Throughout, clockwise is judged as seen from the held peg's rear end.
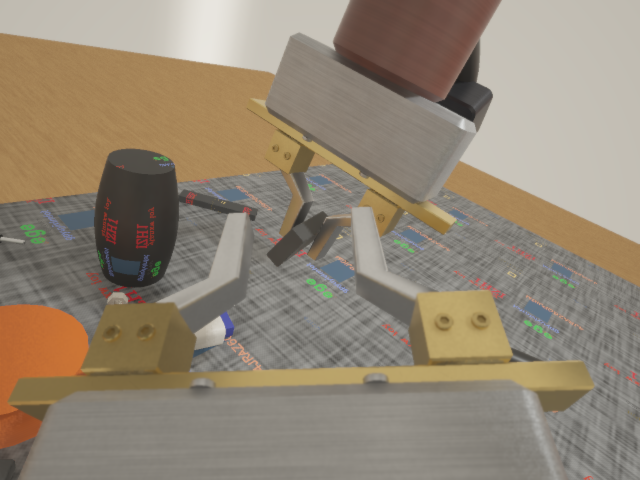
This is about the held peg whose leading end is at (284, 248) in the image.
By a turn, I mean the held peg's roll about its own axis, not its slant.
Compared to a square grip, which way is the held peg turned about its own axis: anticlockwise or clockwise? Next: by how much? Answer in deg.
18° anticlockwise
